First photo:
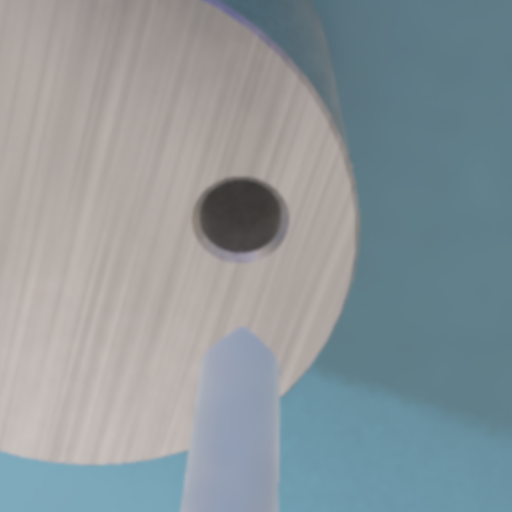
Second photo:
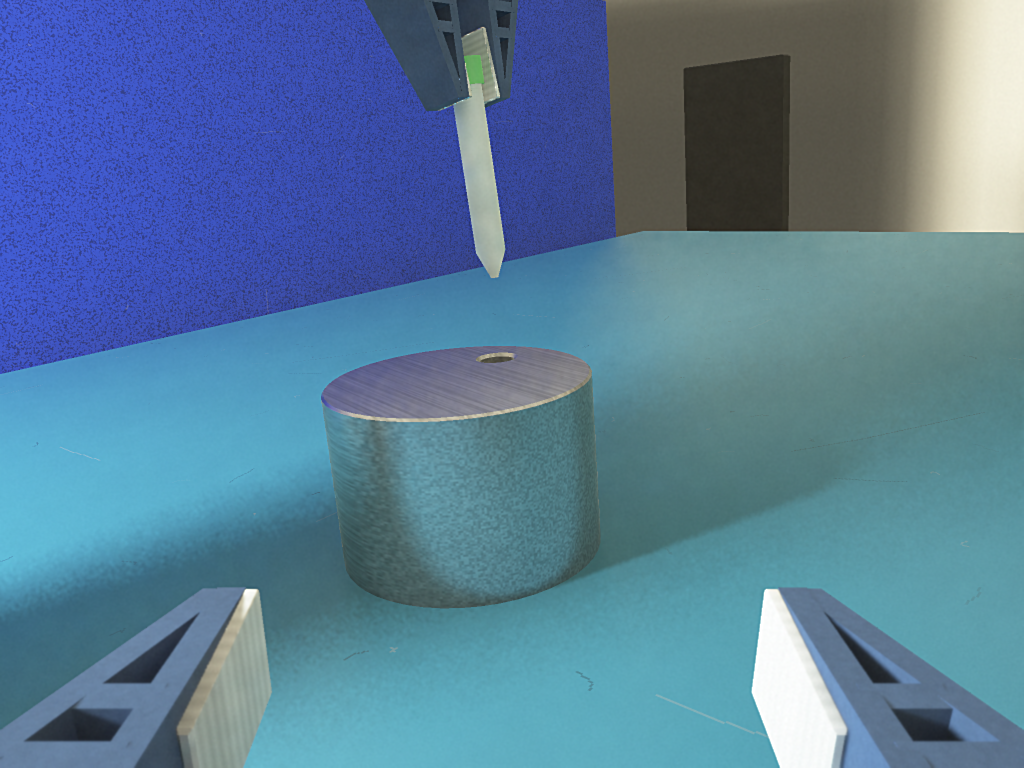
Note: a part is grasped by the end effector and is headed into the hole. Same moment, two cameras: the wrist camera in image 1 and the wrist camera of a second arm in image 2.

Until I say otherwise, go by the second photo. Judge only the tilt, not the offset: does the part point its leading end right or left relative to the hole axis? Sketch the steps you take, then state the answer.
Leading end at (494, 277)
50 mm back along its center line: (470, 116)
If it were straight, that would be at (481, 114)
The difference has a component of 10.8 px left
At about 3.27 px/mm, that's 10.8 / 3.27 = 3.3 mm
Its rear end leans asin(3.3 / 50) = 4° that way, so its leading end points right
So: right
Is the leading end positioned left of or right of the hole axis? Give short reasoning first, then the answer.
Leading end at (494, 277), hole at (496, 357)
Gap along the axis ≈ 26.8 mm
Pushed straight in, it lands at (501, 358)
Its miss has a component of 4.5 px right
Scale that way ≈ 3.02 px/mm
Offset = 4.5 / 3.02 = 1.5 mm
So: right
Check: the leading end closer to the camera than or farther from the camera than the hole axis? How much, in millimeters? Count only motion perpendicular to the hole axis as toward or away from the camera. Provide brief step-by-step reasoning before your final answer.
The second photo: leading end at (494, 277), hole at (496, 357)
The first photo: leading end at (242, 334), hole at (240, 220)
Let g be the gap along the axis, d the offset away from the second photo's camera, and s the offset to the right in the second photo
s ≈ 1.5 mm
In the second photo it looks 25.8 mm out along the axis: 0.97 g + 0.23 d = 25.8
In the first photo it looks 0.1 mm across the axis (right is positive): 0.76 d + 0.65 s = 0.1
Solving: g = 26.9 mm, d = -1.2 mm
So: closer, 1.2 mm
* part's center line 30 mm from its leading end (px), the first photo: (231, 485)
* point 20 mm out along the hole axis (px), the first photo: (241, 293)
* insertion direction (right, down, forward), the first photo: [0.02, -0.53, 0.84]
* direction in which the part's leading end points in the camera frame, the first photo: [0.06, -0.49, 0.87]
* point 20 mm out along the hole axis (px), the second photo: (491, 298)
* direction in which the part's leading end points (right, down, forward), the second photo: [0.14, 0.95, 0.27]
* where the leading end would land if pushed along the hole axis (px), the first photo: (241, 232)
